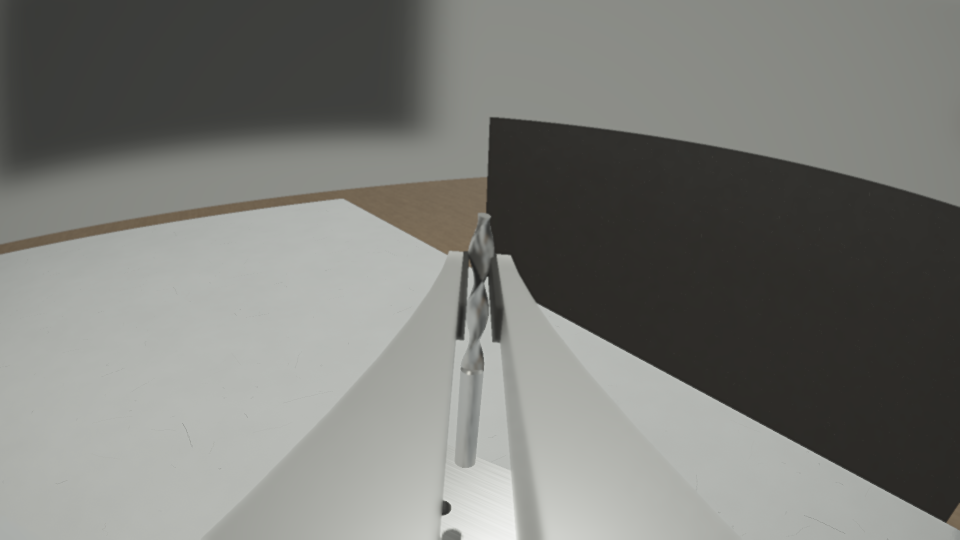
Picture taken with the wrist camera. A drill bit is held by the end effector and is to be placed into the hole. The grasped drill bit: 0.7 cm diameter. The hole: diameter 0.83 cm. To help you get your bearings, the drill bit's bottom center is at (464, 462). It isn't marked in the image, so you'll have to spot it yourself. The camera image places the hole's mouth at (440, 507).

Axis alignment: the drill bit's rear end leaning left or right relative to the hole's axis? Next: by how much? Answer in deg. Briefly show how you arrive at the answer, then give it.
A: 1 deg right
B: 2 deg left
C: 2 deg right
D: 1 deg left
Bottom at (464, 462)
50 mm back along its center line: (475, 328)
If it were straight, that would be at (468, 331)
The difference has a component of 7.3 px right
At about 3.52 px/mm, that's 7.3 / 3.52 = 2.1 mm
Its rear end leans asin(2.1 / 50) = 2° that way, so its bottom points left
Answer: C
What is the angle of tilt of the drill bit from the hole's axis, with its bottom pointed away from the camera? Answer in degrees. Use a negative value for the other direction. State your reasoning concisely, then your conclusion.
Bottom at (464, 462)
50 mm back along its center line: (475, 328)
If it were straight, that would be at (468, 331)
The difference has a component of 3.2 px away from the camera
At about 1.6 px/mm, that's 3.2 / 1.6 = 2.0 mm
Its rear end leans asin(2.0 / 50) = 2° that way, so its bottom points towards the camera
Answer: -2
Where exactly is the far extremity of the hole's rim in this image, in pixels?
(440, 499)
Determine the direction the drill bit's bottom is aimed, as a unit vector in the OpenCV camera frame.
[-0.07, 0.95, 0.30]
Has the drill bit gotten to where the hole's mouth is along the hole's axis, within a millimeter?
no
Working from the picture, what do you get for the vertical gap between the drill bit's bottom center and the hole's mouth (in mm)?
23.4
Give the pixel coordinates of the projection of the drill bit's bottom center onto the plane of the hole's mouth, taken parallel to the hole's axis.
(463, 508)
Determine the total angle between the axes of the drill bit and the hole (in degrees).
3
